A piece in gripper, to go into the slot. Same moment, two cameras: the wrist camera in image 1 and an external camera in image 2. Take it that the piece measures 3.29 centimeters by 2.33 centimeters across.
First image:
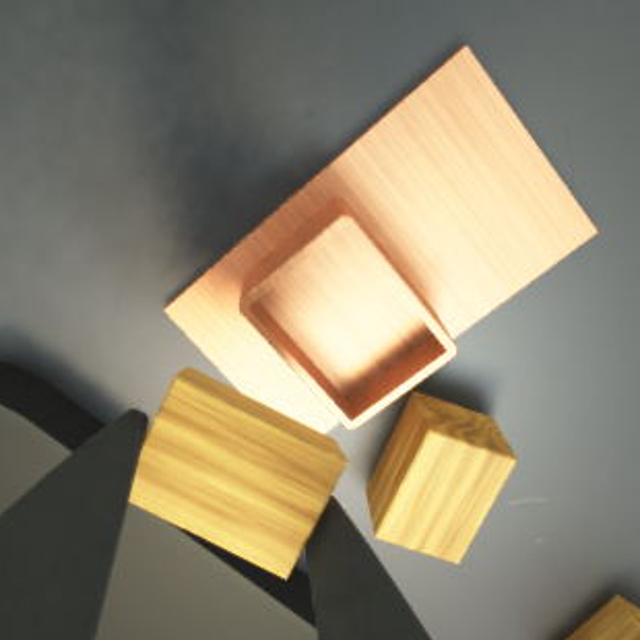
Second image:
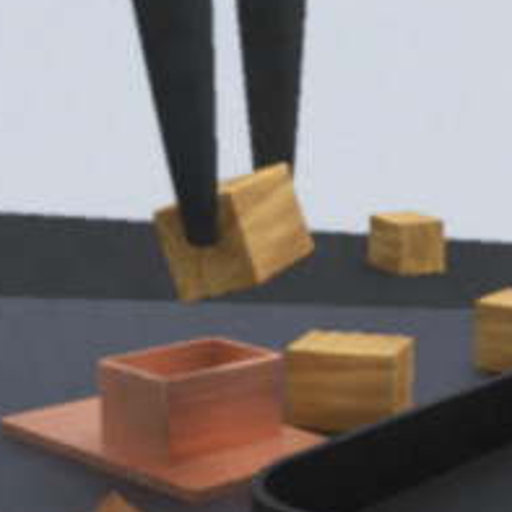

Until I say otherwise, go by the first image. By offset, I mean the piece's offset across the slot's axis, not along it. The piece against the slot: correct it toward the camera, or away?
toward the camera
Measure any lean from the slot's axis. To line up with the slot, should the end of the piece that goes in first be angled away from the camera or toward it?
toward
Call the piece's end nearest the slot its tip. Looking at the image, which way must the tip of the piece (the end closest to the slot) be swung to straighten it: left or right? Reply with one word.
right
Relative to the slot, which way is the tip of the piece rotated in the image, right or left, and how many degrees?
Left, 3 degrees
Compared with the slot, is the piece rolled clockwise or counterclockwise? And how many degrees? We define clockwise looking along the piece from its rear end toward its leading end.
23 degrees counterclockwise
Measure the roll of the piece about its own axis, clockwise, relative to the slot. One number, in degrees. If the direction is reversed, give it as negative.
-23
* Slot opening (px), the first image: (348, 329)
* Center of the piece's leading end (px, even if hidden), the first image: (235, 453)
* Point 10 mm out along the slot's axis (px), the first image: (352, 344)
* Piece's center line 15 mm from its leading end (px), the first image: (233, 467)
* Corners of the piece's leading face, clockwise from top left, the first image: (189, 369), (331, 440), (280, 536), (141, 466)
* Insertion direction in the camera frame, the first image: [0.06, -0.42, 0.91]
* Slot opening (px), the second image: (191, 357)
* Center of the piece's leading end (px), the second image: (250, 275)
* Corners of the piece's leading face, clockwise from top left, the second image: (185, 302), (242, 267), (312, 250), (259, 284)
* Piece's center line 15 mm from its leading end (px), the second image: (232, 222)
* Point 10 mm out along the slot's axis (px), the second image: (190, 322)
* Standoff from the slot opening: 28 mm
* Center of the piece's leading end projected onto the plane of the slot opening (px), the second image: (252, 377)
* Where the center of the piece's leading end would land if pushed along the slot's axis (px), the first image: (241, 398)
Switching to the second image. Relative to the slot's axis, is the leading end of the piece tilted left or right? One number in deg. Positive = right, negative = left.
18
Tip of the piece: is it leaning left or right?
Right.
